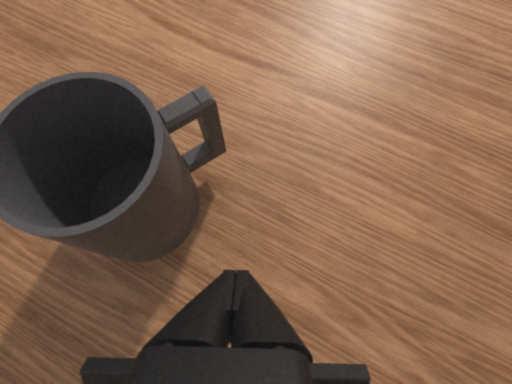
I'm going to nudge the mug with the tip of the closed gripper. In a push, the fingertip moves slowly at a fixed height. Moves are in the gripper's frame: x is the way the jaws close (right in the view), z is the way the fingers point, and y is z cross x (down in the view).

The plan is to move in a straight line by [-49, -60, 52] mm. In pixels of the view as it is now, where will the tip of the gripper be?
[153, 132]

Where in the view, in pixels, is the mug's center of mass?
[130, 181]

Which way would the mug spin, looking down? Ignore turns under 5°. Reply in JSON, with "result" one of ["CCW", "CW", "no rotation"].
{"result": "CCW"}

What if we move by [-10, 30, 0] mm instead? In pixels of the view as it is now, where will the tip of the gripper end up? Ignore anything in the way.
[216, 333]

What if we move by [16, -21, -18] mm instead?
[273, 270]

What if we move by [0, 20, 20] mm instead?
[239, 292]

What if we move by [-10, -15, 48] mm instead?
[225, 210]

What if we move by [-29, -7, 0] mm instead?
[173, 271]

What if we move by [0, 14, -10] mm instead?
[235, 324]

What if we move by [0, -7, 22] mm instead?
[239, 247]

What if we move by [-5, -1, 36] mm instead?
[232, 242]
